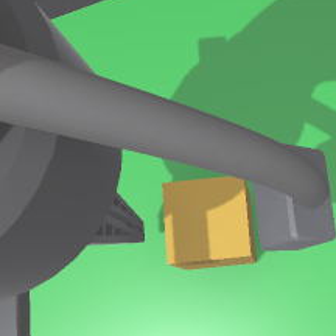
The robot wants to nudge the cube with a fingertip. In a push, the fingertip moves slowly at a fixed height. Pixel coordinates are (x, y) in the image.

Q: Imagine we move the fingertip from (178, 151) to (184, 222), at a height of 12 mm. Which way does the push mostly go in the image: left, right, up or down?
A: down

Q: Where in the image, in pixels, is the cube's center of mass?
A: (213, 226)

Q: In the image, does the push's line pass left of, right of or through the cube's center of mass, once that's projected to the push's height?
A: Left of it

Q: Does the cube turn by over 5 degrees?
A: Yes.
